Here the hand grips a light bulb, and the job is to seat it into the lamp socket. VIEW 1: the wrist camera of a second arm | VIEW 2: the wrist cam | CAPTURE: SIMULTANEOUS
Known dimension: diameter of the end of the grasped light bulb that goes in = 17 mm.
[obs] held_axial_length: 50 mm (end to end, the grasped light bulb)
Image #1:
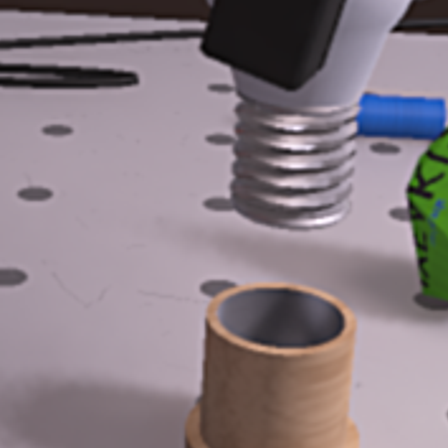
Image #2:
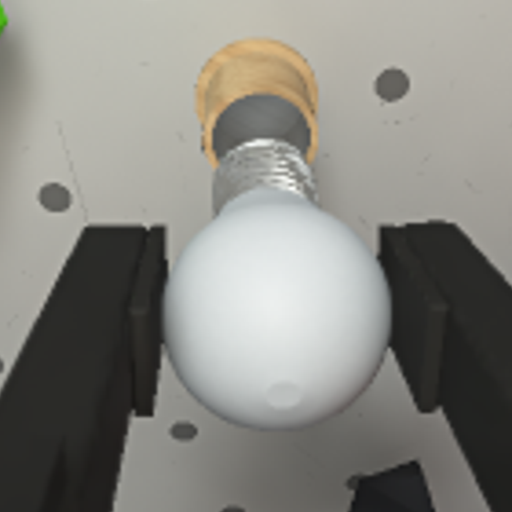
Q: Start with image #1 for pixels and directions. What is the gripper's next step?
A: It's lined up and straight, so push it straight in.
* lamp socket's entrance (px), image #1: [281, 316]
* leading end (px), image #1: [289, 206]
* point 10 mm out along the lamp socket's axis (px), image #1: [286, 250]
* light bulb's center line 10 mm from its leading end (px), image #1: [294, 137]
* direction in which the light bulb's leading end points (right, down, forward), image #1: [-0.05, 0.96, 0.27]
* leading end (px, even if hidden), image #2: [263, 183]
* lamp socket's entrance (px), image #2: [261, 139]
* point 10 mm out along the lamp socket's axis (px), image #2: [264, 164]
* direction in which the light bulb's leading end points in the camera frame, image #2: [0.00, -0.44, 0.90]
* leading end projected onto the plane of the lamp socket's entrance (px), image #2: [259, 140]
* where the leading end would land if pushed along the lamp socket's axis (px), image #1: [280, 315]
